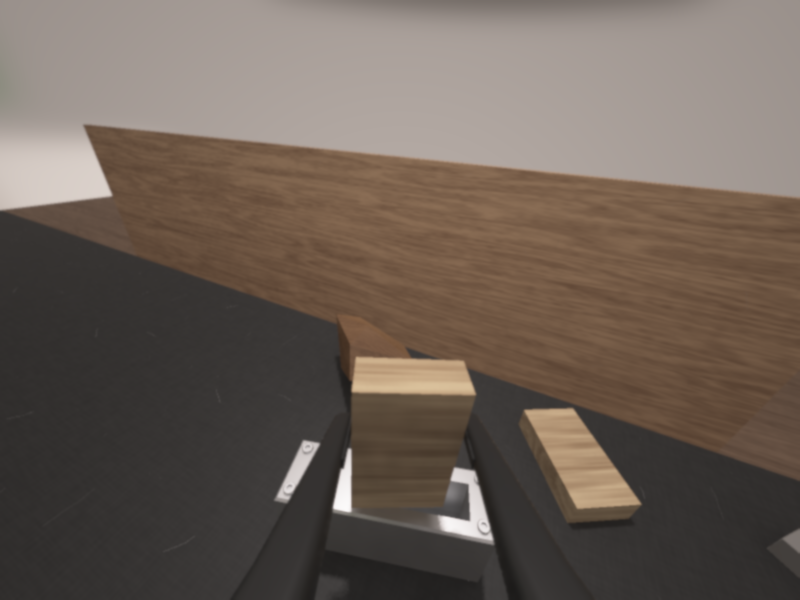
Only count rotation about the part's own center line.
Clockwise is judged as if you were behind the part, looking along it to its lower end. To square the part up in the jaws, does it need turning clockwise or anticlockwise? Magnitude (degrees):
3° clockwise
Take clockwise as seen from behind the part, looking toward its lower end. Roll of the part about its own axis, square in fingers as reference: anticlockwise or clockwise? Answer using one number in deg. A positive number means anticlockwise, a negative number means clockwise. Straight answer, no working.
3
